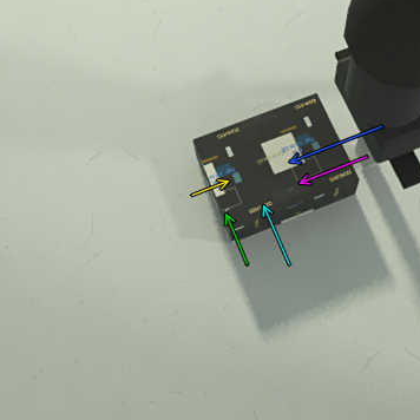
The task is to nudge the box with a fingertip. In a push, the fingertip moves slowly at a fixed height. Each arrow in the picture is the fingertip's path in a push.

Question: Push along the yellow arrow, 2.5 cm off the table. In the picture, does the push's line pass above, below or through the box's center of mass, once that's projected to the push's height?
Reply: Through it

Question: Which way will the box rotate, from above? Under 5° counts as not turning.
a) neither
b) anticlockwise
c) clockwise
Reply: a
